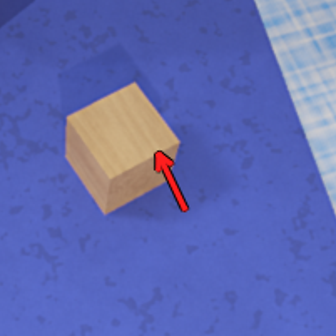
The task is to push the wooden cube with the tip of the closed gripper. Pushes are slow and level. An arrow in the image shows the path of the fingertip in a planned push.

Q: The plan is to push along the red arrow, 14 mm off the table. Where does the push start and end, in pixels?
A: From (184, 208) to (158, 154)

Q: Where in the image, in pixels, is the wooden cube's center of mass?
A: (119, 149)

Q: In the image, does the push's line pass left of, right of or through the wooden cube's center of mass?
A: Right of it

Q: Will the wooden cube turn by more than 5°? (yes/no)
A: yes
